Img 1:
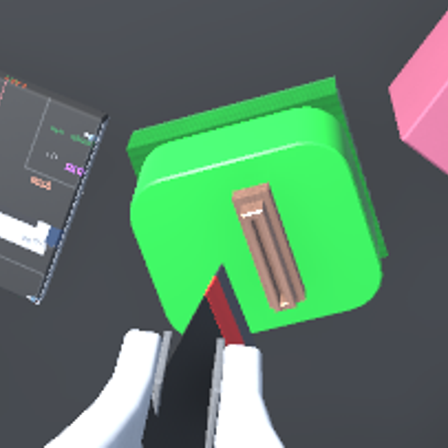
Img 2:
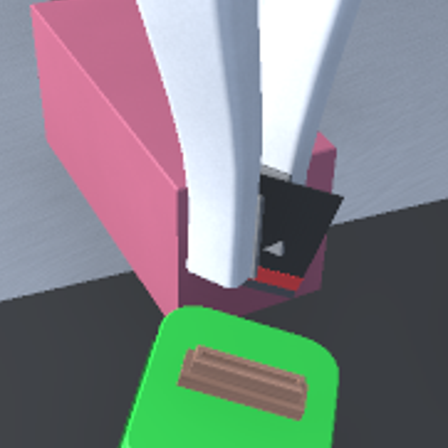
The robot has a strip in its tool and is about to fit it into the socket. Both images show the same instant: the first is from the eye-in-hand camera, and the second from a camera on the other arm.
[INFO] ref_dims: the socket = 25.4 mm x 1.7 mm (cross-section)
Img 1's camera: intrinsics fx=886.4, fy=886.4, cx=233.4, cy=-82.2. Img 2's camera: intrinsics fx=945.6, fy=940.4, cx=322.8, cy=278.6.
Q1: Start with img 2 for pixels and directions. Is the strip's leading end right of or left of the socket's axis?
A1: left
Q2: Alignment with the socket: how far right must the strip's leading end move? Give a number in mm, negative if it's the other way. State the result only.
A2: 9
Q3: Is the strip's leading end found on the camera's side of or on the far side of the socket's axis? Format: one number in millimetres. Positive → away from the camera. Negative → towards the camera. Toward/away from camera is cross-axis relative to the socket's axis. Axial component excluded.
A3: -4
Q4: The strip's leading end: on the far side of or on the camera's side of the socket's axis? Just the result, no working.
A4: camera's side
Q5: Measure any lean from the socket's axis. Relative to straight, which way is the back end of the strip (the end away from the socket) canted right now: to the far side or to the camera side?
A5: Camera side
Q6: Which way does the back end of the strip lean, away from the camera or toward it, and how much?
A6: Toward the camera, 18 degrees.
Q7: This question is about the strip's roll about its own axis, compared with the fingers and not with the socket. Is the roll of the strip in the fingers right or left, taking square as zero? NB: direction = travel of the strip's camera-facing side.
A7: right
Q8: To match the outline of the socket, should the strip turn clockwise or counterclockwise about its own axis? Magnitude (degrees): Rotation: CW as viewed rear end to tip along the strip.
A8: 3° clockwise
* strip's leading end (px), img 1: (240, 310)
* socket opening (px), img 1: (269, 262)
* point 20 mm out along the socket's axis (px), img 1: (267, 315)
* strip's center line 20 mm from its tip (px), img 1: (207, 379)
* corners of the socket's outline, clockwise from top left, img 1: (250, 221), (257, 219), (286, 303), (280, 305)
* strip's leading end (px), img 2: (243, 285)
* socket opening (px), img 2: (251, 367)
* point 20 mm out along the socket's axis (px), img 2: (273, 316)
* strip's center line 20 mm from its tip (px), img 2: (260, 242)
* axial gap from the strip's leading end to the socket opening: 30 mm
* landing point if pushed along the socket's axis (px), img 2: (212, 365)
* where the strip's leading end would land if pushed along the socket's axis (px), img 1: (246, 232)
